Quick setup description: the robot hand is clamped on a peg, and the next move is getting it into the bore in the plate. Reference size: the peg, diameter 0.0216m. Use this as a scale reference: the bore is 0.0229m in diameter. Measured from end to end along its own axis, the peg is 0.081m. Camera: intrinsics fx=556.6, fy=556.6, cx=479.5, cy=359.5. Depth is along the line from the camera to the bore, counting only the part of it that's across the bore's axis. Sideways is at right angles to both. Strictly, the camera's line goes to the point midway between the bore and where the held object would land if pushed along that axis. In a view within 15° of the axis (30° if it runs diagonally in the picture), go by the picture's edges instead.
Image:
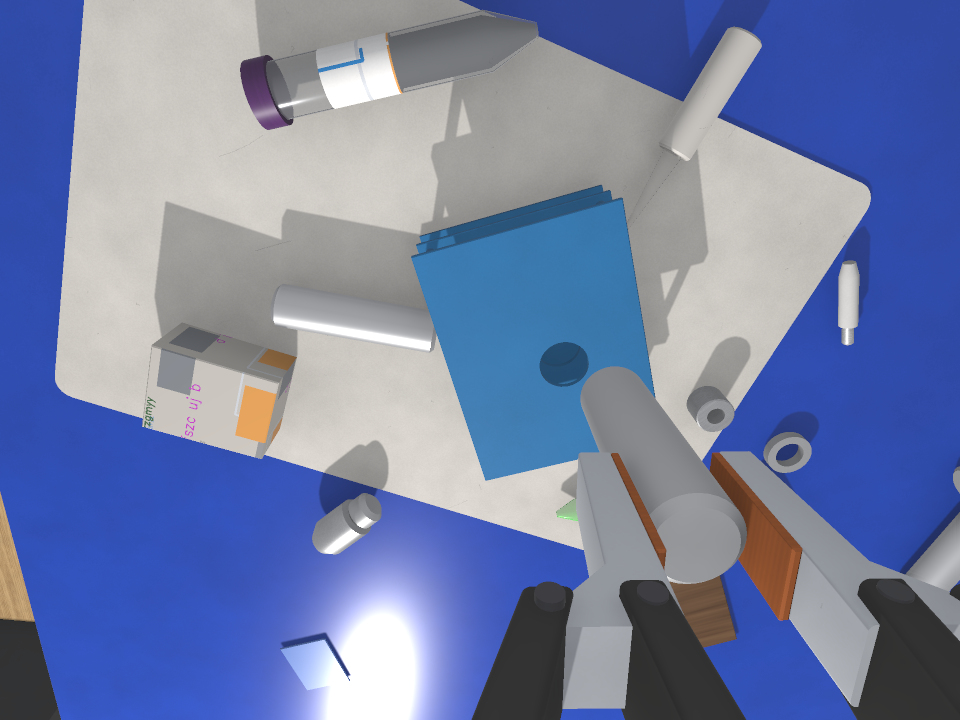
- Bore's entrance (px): (564, 364)
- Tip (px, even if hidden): (611, 394)
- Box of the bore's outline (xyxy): [539, 342, 588, 386]
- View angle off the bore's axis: 27°
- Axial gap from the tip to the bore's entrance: 67.8 mm
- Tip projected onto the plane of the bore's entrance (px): (577, 323)
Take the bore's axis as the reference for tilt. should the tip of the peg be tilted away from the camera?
no
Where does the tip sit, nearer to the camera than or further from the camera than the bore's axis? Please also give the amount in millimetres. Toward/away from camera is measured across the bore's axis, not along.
Nearer, 17.0 mm
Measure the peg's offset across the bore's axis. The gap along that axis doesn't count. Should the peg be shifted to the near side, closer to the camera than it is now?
No
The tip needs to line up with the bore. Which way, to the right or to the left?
Left
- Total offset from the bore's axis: 21.2 mm
